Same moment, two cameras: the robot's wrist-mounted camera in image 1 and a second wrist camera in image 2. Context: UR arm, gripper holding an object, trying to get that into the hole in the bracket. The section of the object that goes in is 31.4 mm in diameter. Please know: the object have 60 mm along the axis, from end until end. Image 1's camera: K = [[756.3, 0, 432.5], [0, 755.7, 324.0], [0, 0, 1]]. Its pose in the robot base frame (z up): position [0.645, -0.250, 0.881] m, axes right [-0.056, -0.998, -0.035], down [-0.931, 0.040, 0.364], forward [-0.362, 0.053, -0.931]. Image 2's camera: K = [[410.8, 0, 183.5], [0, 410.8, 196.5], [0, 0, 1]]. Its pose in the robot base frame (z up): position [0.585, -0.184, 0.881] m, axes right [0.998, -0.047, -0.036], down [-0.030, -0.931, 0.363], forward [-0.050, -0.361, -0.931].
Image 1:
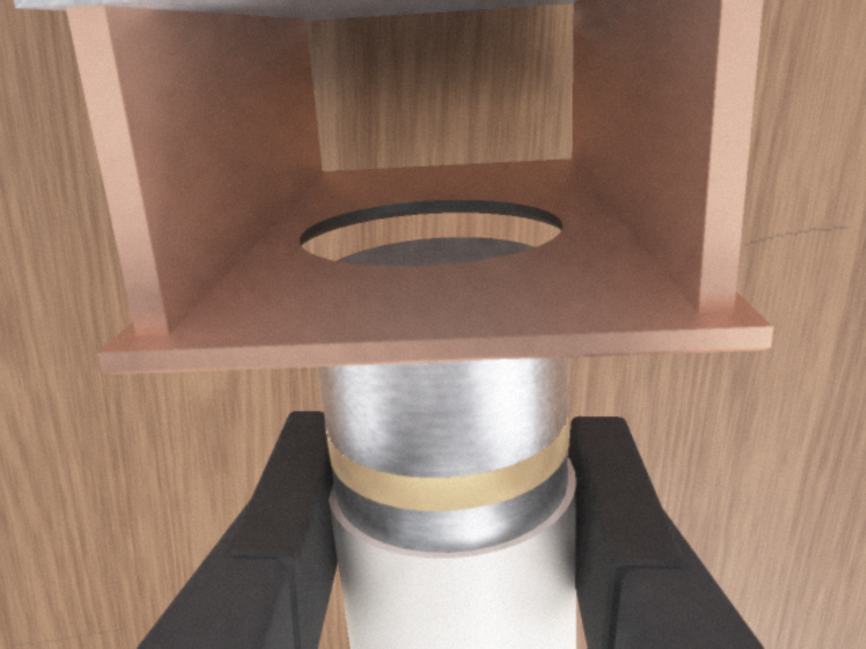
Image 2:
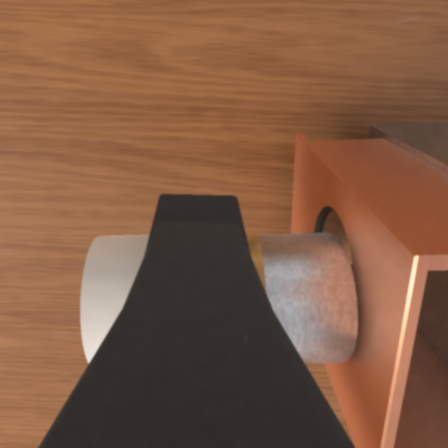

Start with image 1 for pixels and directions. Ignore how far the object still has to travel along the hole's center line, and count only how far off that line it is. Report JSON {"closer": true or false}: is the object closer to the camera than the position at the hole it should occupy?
{"closer": true}

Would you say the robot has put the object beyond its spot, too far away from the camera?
No

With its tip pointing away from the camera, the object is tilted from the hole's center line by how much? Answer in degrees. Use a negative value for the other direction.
-1

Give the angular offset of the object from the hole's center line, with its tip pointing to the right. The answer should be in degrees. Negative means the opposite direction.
-1

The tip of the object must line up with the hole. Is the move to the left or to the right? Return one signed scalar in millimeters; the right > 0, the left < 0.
-0.3
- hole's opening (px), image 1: [431, 244]
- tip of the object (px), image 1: [435, 270]
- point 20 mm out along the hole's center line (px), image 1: [439, 381]
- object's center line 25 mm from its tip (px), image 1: [448, 448]
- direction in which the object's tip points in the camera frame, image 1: [-0.07, -0.92, -0.38]
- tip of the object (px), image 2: [336, 295]
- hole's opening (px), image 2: [330, 273]
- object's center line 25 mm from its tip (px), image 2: [236, 297]
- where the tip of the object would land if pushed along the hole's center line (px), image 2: [340, 295]
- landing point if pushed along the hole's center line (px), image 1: [435, 263]

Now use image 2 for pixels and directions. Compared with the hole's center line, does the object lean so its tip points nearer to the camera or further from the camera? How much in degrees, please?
nearer, 1 degree

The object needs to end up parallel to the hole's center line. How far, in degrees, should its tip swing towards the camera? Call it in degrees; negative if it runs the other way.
-1
